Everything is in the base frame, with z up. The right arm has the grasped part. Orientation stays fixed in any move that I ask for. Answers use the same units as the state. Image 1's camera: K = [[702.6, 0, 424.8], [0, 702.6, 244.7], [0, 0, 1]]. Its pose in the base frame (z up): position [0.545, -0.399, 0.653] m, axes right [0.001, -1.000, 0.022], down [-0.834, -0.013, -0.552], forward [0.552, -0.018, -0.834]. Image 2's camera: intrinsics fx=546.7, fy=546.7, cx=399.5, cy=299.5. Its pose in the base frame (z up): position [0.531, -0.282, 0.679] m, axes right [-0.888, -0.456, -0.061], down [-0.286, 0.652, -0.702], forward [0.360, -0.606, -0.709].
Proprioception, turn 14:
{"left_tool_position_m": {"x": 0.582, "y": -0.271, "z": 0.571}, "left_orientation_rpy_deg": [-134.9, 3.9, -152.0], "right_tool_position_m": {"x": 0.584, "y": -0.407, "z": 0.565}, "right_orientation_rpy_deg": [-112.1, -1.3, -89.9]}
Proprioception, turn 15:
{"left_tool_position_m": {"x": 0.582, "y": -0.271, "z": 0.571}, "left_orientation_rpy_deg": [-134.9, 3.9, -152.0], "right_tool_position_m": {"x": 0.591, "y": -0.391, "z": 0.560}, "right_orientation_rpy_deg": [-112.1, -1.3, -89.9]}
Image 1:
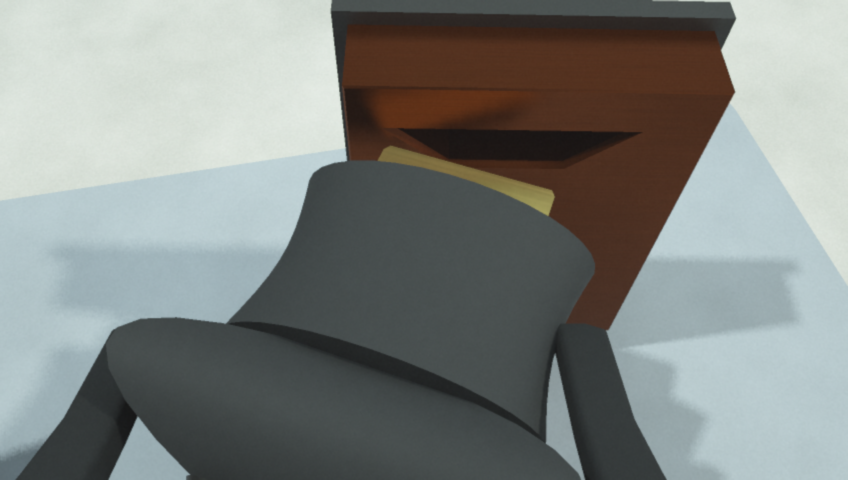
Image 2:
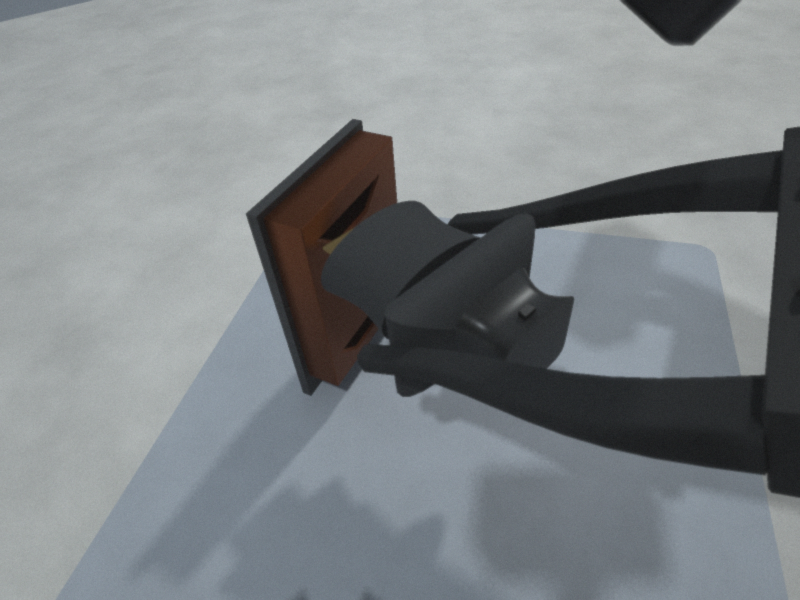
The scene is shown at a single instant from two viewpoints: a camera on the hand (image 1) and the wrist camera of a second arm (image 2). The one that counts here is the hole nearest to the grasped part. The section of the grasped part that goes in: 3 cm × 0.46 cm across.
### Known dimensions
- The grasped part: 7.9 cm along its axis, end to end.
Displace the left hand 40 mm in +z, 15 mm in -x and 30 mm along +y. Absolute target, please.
{"x": 0.567, "y": -0.241, "z": 0.611}
